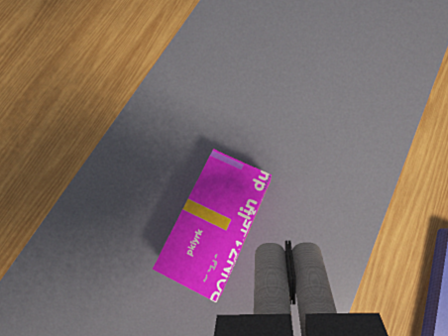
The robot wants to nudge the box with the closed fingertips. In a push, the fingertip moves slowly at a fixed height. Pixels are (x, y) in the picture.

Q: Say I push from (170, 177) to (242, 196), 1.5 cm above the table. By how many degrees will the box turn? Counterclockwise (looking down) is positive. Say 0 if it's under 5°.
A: -51
